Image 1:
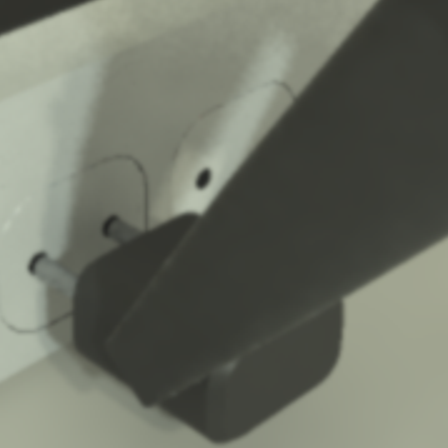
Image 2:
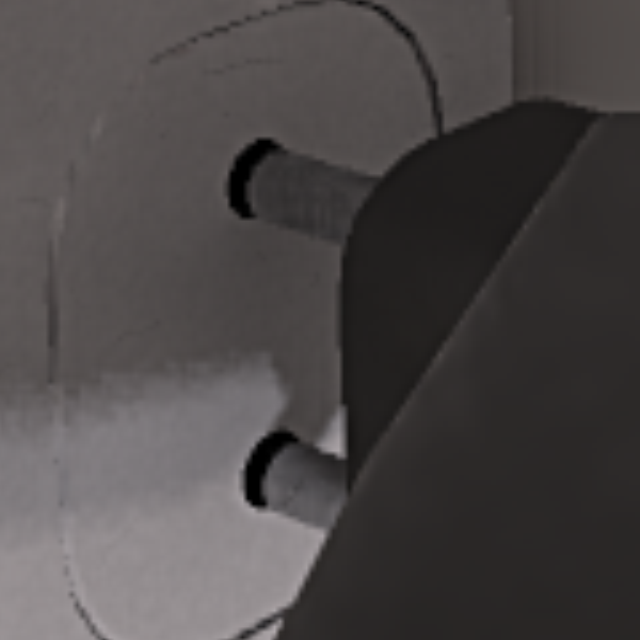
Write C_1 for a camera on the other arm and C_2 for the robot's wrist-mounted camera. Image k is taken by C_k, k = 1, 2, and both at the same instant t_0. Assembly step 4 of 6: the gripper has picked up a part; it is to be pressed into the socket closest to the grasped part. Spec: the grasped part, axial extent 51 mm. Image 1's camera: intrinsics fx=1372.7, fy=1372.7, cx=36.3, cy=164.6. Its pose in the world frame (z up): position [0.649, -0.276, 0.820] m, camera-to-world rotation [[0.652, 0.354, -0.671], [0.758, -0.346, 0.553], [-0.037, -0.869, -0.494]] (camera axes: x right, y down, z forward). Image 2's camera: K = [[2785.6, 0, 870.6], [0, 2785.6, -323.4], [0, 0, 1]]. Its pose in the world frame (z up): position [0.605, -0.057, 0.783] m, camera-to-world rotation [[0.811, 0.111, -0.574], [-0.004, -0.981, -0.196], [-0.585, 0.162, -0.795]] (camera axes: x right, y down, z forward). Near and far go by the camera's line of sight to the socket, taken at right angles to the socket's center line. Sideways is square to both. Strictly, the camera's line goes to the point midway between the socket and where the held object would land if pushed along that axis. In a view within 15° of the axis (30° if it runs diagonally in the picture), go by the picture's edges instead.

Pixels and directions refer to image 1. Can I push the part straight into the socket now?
Yes. It's lined up and straight, so push it straight in.
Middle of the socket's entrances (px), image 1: (75, 244)
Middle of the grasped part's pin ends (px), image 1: (78, 246)
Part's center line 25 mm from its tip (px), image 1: (172, 301)
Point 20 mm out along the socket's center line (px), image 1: (148, 287)
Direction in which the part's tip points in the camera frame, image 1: [-0.65, -0.36, 0.67]
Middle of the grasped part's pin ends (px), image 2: (277, 331)
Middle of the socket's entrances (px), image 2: (265, 325)
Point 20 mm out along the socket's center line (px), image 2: (506, 411)
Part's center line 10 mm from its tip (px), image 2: (394, 372)
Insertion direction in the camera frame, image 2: [-0.81, -0.11, 0.57]
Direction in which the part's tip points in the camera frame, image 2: [-0.81, -0.11, 0.57]
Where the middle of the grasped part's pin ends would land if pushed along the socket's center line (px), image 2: (265, 327)
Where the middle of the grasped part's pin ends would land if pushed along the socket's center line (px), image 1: (74, 244)
